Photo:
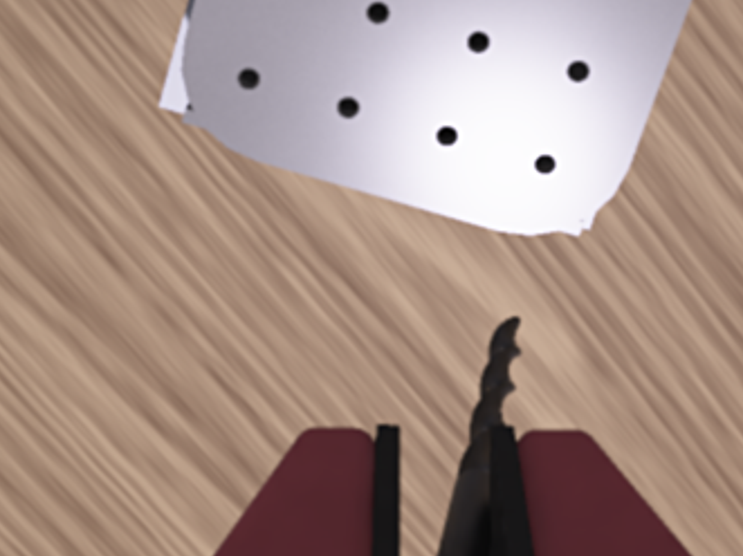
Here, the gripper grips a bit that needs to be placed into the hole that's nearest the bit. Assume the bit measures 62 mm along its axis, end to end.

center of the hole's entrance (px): (478, 42)
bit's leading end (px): (509, 329)
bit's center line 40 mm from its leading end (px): (467, 532)
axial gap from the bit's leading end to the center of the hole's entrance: 88 mm
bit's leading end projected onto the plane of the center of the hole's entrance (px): (462, 55)
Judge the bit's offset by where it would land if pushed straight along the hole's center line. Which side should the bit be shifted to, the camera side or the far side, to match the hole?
The camera side, 2 mm.
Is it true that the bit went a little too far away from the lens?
Yes
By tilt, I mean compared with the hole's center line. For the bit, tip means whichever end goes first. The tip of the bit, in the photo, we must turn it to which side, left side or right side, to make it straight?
left
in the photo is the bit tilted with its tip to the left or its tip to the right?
right
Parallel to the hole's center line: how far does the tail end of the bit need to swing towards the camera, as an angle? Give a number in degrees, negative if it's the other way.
-15
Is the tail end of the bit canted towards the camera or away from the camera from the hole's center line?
towards
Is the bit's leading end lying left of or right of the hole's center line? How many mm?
left, 4 mm
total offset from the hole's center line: 4 mm
